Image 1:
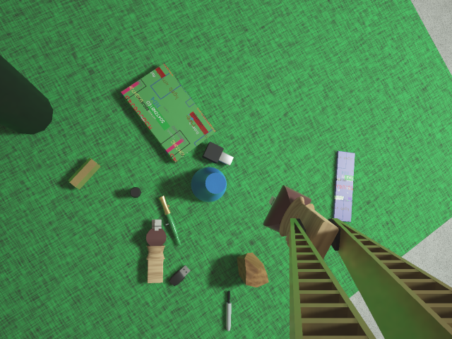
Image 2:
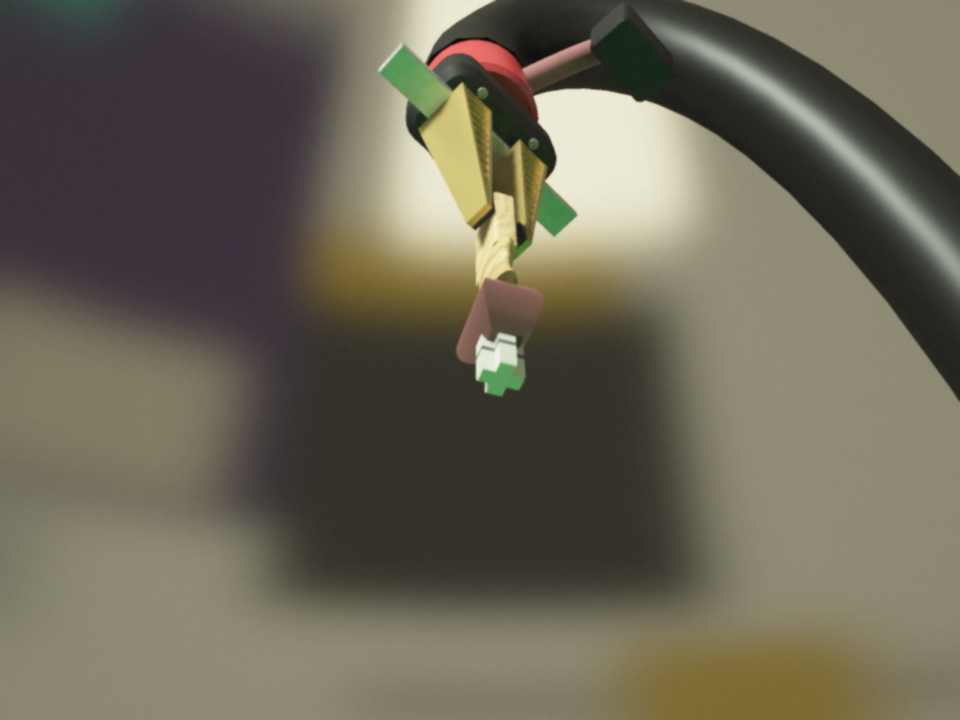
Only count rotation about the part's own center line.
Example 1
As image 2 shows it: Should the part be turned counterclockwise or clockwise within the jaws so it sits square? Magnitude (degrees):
27° clockwise
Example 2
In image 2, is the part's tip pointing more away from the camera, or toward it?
Toward
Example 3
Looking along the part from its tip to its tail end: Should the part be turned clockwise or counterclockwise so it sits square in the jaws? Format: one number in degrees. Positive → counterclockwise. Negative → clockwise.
-27
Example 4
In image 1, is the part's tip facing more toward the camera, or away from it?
Away
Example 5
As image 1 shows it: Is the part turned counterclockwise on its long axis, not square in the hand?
No
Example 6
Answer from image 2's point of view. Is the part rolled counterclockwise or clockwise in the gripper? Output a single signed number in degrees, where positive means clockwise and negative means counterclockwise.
-27
